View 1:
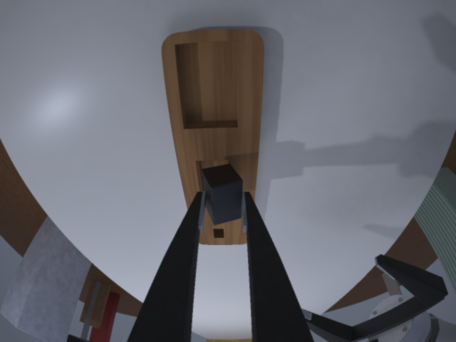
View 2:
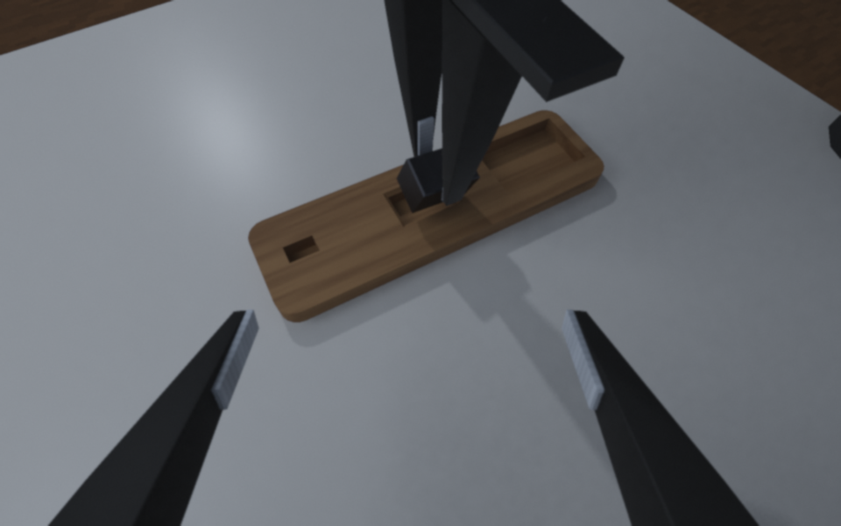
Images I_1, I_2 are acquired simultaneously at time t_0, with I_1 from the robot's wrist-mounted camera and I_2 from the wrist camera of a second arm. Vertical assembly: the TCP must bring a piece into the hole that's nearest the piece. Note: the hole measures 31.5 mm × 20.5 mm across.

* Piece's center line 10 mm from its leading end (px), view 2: [436, 179]
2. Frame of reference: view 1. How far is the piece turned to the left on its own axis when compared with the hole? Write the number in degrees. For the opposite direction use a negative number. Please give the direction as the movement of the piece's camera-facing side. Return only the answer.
-1
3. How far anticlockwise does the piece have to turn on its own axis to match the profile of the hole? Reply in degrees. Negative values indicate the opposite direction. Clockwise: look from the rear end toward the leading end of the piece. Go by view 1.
1
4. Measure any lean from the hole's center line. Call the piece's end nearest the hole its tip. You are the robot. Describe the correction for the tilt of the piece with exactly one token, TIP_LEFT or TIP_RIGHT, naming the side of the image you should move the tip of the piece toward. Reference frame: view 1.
TIP_RIGHT
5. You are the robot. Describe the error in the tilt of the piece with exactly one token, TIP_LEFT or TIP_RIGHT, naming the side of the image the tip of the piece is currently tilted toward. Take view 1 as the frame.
TIP_LEFT
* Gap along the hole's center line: 9.4 mm
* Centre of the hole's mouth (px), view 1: [214, 179]
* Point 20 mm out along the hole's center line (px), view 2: [423, 172]
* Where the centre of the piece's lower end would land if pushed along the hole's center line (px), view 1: [217, 176]
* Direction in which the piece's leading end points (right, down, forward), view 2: [-0.26, 0.24, 0.94]
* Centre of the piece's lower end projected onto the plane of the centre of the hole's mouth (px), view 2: [429, 198]
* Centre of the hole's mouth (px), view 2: [422, 197]
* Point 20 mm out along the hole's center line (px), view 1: [212, 198]
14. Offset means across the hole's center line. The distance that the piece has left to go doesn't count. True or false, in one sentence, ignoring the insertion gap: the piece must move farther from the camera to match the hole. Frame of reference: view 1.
True, it must move farther from the camera.
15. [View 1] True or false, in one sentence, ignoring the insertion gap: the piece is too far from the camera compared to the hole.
False, it is not too far from the camera.
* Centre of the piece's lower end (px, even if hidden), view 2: [430, 187]
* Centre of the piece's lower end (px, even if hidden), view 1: [216, 184]
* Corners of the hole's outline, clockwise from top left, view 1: [198, 162], [227, 161], [228, 194], [202, 194]
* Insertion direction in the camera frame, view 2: [-0.01, 0.50, 0.87]
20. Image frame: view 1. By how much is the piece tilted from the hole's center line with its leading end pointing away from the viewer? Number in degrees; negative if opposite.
8
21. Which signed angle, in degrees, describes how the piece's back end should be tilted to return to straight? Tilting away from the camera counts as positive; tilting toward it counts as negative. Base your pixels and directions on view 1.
+8°
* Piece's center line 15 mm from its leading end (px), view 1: [223, 197]
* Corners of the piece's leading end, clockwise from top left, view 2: [398, 180], [447, 164], [461, 194], [412, 212]
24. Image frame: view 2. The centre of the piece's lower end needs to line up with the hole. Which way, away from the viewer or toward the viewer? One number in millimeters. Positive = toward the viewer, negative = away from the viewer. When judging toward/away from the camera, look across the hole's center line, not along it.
-0.6
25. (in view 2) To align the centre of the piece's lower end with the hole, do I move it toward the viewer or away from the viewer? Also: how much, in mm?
0.6 mm away
